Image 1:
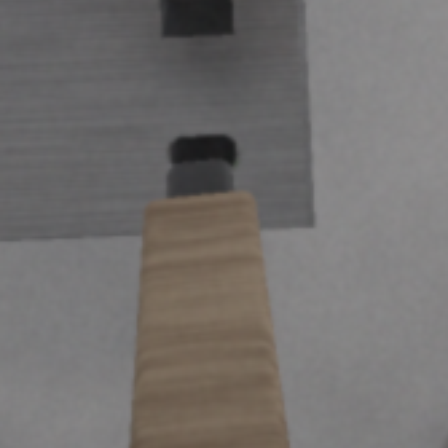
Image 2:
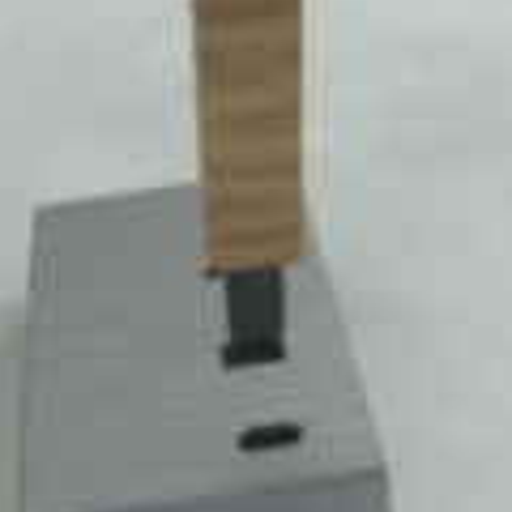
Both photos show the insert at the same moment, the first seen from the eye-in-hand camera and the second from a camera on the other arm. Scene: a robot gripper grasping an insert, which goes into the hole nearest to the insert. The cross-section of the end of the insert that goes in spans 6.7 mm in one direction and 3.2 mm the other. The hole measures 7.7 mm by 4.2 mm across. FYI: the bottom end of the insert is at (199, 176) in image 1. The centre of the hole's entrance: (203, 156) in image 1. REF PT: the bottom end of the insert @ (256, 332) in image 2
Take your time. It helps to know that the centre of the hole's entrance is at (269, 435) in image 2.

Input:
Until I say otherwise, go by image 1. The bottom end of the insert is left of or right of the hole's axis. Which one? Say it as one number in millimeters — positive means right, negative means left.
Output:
0

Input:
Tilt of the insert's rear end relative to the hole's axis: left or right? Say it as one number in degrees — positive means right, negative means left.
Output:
3

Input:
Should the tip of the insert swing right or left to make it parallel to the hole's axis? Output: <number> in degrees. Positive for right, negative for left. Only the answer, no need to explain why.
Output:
3

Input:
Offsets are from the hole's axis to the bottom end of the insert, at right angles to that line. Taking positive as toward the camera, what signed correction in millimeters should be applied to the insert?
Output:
-4 mm
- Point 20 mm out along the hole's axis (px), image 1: (198, 262)
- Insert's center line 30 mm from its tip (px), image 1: (208, 391)
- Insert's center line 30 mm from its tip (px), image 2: (247, 90)
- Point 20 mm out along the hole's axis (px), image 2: (253, 294)
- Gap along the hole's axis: 12 mm
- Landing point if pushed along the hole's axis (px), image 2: (266, 413)
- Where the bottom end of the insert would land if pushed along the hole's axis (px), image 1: (202, 121)
